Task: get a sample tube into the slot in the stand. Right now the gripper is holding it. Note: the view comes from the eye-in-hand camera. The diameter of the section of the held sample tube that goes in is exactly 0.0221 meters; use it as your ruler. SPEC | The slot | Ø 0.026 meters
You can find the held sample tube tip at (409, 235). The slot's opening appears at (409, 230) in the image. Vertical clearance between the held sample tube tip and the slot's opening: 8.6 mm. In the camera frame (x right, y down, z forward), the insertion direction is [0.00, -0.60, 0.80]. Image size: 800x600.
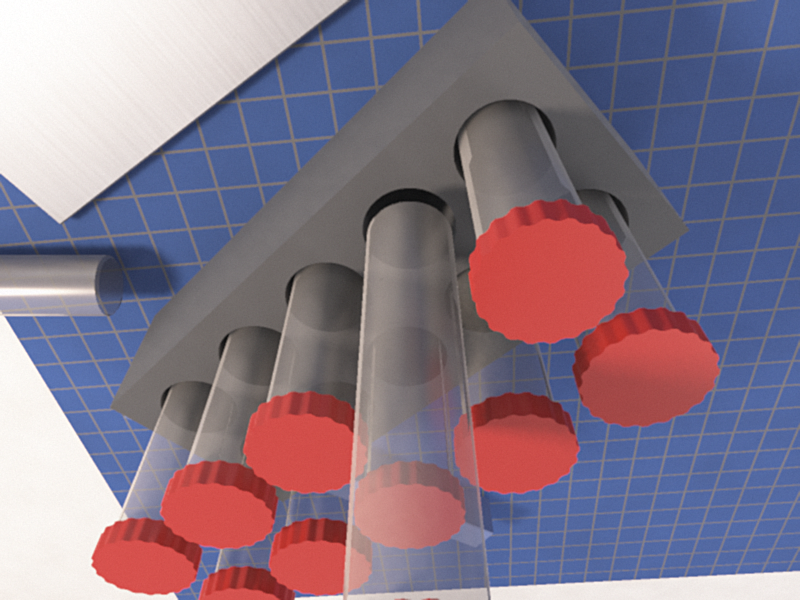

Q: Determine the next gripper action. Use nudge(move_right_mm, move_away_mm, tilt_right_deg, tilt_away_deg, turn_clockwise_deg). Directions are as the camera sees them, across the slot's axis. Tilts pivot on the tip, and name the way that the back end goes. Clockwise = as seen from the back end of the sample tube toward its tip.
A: nudge(0.0, 3.5, 0, -4, 0)
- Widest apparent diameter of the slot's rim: 94 px
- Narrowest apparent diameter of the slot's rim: 81 px
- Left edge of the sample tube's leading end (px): (371, 236)
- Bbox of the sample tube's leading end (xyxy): [371, 203, 447, 265]
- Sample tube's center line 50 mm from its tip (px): (412, 381)
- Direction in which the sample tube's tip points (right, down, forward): [0.00, -0.66, 0.75]
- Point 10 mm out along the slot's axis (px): (410, 250)
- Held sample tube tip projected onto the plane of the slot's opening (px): (409, 219)
